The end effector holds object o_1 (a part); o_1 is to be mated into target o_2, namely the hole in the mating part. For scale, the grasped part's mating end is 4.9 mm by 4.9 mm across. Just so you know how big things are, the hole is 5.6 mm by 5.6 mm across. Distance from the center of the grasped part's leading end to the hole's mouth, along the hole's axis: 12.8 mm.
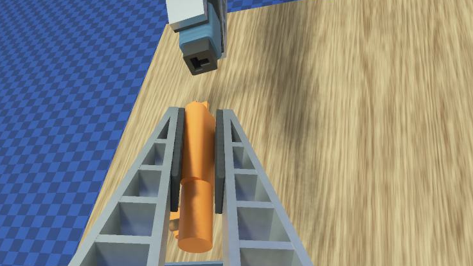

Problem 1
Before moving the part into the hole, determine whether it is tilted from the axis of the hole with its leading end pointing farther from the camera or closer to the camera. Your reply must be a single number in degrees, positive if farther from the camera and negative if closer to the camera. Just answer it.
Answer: -1
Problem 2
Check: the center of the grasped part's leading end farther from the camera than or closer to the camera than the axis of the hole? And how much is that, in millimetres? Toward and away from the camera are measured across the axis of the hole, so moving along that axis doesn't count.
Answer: 6 mm farther
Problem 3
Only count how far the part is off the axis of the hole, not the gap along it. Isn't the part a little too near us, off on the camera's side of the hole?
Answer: No
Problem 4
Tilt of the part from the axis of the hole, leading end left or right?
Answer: Right
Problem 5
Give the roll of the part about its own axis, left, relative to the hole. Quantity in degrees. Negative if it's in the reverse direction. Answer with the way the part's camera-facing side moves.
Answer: 5
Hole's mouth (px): [200, 63]
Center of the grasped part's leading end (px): [201, 104]
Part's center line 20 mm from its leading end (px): [199, 154]
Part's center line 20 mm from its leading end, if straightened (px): [201, 154]
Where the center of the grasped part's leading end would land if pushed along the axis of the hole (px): [201, 76]
